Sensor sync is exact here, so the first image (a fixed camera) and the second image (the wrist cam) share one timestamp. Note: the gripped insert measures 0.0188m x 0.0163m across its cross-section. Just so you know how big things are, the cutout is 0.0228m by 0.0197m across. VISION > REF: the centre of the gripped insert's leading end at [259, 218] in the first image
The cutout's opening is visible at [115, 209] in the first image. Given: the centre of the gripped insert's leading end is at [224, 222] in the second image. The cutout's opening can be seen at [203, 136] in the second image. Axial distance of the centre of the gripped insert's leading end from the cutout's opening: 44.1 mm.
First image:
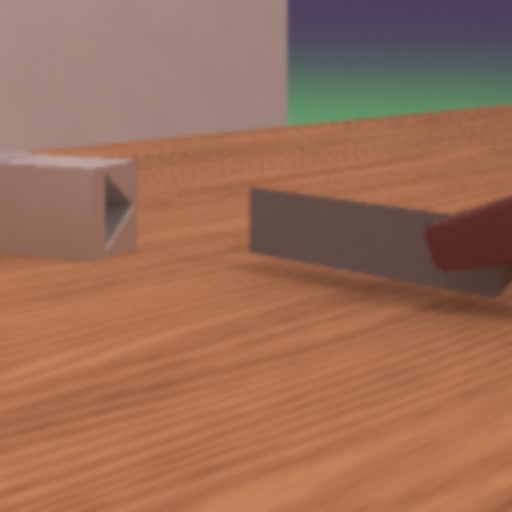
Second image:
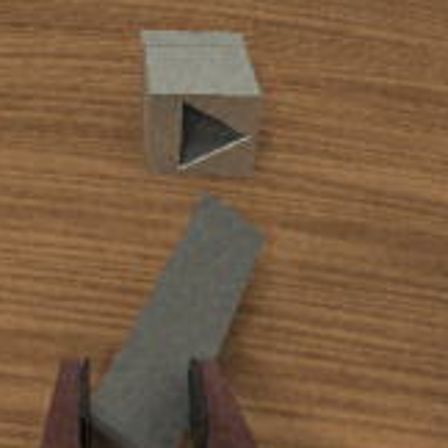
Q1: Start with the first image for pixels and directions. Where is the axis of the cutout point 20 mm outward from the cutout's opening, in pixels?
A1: [178, 214]
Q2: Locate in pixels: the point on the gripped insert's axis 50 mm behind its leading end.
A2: [413, 242]
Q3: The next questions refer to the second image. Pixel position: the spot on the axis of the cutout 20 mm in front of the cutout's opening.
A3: [210, 172]
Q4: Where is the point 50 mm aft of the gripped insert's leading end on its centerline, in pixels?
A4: [160, 357]
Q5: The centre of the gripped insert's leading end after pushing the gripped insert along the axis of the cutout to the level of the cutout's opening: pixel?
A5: [206, 134]
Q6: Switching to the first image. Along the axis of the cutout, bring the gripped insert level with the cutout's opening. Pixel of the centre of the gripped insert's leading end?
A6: [116, 207]
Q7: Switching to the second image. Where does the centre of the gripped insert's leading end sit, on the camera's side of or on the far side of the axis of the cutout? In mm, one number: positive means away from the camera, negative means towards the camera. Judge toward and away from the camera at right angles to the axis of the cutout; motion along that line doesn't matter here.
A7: -0.3
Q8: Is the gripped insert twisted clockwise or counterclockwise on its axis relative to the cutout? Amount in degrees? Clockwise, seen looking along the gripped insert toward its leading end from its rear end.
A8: clockwise, 1°
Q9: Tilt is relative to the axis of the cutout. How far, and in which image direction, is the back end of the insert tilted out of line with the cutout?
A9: 22° to the left
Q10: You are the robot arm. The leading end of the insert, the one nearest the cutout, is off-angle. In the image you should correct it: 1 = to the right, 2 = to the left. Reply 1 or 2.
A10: 2
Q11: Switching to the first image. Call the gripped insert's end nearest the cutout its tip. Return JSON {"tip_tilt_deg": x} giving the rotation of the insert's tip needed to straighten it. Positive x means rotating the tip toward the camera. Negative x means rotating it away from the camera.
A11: {"tip_tilt_deg": 22}
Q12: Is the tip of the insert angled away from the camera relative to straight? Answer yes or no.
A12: yes
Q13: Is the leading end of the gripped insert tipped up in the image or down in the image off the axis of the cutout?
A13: up
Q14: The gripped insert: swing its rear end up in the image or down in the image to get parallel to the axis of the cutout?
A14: up
